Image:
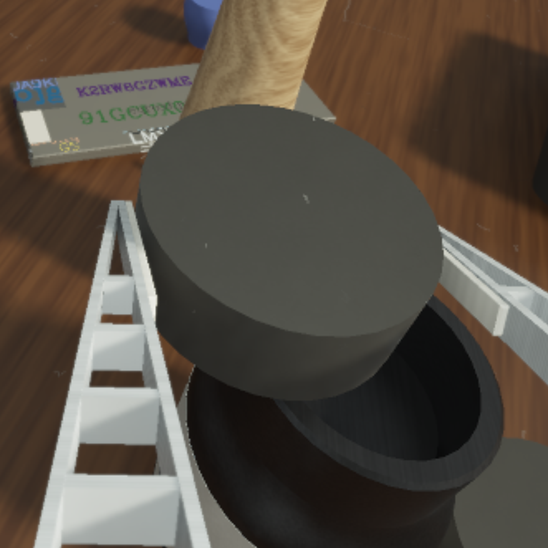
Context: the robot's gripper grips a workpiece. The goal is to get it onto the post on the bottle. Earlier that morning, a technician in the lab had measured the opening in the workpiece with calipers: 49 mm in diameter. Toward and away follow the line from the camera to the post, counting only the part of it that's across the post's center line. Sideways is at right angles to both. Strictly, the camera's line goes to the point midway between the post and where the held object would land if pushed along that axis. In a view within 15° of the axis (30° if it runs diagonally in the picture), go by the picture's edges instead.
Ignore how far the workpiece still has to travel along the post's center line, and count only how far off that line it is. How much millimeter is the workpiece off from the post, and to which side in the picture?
24.8 mm to the left
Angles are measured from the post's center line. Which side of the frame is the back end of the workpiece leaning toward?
Left
